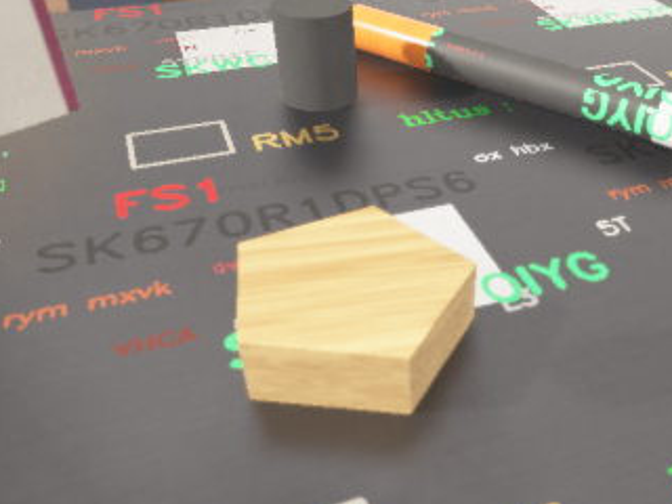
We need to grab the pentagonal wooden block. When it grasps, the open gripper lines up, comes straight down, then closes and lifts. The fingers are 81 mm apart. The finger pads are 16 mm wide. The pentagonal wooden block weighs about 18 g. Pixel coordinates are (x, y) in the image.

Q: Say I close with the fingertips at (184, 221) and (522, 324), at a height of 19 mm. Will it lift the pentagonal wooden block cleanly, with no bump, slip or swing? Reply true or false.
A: false
